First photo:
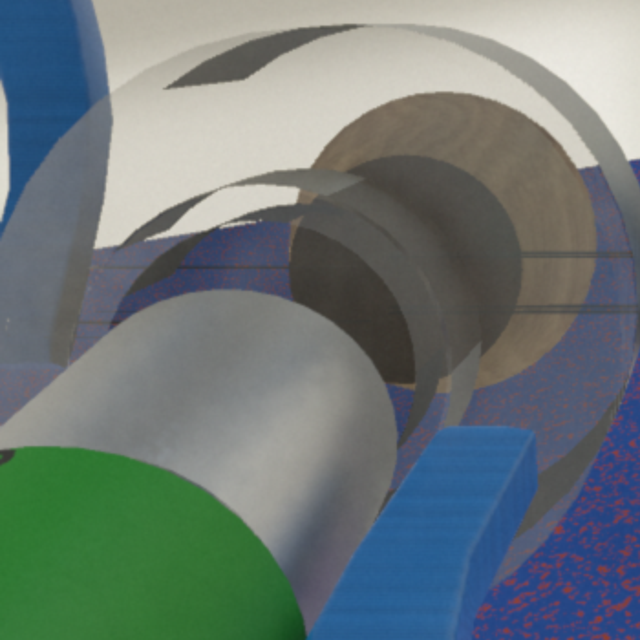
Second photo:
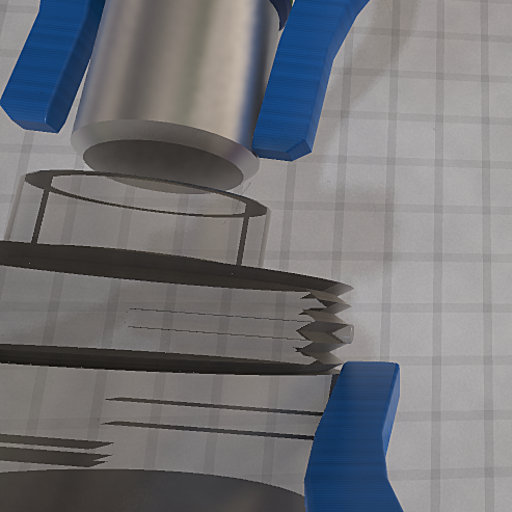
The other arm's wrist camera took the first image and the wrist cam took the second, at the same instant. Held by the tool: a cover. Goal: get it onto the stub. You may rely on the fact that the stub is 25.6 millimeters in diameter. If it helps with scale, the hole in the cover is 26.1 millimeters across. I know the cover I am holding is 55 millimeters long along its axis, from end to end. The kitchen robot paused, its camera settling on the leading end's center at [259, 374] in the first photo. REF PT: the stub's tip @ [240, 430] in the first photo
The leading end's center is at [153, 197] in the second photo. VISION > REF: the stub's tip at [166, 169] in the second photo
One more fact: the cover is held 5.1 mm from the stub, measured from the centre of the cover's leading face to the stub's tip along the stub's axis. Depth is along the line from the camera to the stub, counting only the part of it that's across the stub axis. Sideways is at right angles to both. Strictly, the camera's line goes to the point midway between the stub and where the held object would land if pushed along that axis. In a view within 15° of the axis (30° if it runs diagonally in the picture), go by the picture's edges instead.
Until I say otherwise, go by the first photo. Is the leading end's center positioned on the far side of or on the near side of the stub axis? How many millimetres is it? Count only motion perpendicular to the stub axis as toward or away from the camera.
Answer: 2 mm to the near side
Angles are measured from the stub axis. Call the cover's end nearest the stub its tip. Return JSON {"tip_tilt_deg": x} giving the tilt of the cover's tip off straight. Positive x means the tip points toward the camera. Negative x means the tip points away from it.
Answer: {"tip_tilt_deg": 4.0}
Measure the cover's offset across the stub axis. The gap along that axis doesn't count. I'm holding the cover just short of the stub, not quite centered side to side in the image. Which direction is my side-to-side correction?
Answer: Rightward.
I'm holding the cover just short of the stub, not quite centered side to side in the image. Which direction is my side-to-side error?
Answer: Leftward.
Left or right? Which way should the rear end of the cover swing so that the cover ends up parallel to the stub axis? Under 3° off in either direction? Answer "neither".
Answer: left
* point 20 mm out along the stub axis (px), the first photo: [316, 330]
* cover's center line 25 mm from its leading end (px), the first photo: [361, 301]
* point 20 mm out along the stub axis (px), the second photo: [138, 307]
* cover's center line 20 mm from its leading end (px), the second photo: [123, 345]
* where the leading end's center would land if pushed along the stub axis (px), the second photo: [160, 163]
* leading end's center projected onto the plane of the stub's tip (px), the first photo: [237, 401]
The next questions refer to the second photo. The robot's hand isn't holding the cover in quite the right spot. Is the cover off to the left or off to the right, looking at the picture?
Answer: It's off to the left.
